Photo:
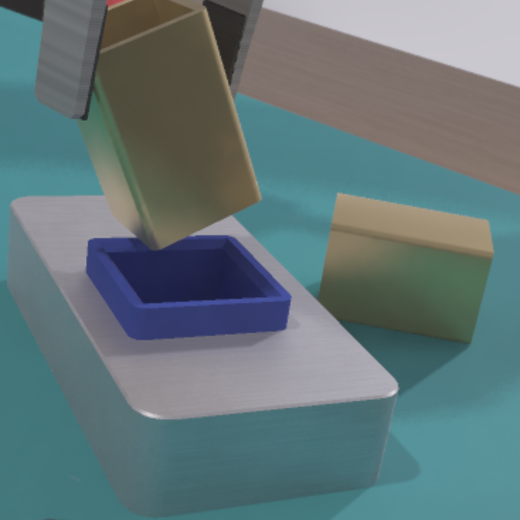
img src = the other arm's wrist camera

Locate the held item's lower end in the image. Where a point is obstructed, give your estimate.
(185, 206)
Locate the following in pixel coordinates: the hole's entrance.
(187, 268)
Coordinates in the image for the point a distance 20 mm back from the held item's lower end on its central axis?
(160, 132)
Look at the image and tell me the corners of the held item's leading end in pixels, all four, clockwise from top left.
(109, 213), (212, 165), (264, 199), (154, 252)
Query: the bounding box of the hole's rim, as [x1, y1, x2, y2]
[107, 241, 271, 299]
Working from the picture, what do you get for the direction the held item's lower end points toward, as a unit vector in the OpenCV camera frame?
[0.24, 0.79, 0.57]
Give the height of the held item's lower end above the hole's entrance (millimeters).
10.4
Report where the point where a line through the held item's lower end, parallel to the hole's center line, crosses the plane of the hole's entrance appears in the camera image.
(180, 245)
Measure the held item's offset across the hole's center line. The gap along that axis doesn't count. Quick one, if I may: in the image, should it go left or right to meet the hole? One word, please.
right
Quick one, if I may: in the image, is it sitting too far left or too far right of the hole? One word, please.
left
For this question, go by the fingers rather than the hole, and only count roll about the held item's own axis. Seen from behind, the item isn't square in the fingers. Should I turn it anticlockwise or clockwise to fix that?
anticlockwise
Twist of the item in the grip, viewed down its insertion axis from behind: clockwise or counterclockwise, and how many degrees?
Clockwise 26°
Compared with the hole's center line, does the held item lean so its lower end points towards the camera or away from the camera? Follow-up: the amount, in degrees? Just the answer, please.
7 degrees away
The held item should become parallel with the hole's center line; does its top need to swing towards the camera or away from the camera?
Away
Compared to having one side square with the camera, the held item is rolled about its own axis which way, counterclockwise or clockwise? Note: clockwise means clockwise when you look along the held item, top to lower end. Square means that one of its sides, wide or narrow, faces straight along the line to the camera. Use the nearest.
Counterclockwise
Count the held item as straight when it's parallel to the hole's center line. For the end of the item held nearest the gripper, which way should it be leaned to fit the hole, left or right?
right
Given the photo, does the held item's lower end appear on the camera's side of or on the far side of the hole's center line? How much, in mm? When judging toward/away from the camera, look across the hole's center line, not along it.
14.0 mm to the far side
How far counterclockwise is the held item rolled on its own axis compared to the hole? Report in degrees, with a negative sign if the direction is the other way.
4
